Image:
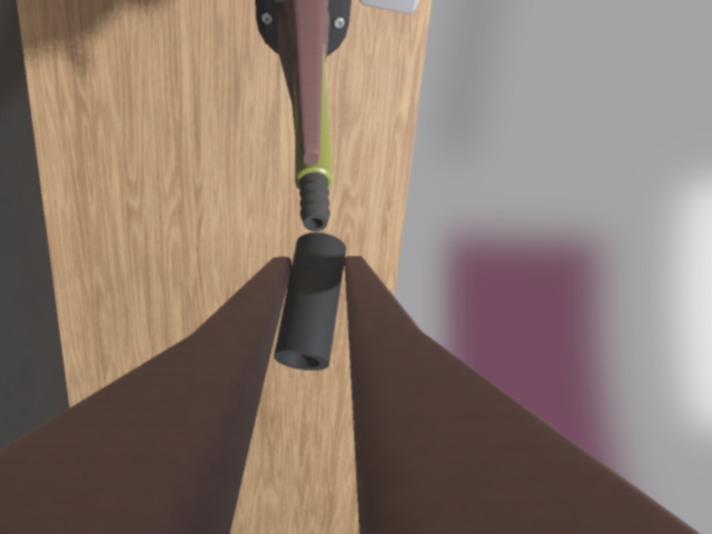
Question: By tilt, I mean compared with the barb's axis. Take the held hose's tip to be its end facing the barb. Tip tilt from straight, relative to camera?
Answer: 8° toward the camera.
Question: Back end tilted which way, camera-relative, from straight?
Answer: Away from the camera.
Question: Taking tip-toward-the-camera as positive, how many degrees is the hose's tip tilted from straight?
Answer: 8 degrees
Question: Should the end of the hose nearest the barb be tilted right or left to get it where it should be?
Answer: left
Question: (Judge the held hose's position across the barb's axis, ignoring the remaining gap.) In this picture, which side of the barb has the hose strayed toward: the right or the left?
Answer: It has strayed toward the right.
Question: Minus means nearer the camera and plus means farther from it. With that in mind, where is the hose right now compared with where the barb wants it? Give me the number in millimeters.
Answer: +0.9 mm
